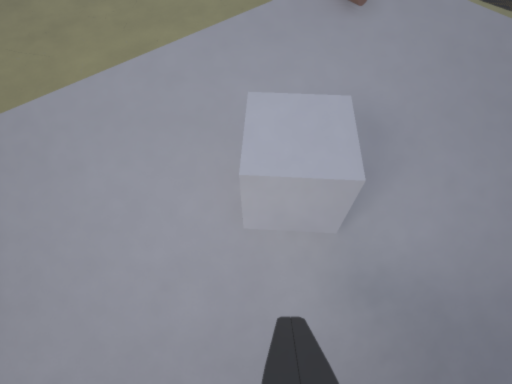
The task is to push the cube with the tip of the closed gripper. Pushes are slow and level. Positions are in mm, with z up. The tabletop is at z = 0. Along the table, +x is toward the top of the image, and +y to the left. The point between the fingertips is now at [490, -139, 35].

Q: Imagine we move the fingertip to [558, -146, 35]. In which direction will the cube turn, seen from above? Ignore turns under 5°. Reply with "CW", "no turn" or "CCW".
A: no turn

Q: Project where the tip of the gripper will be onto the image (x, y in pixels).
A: [297, 150]

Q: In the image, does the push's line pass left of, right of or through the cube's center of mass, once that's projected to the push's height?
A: Through it
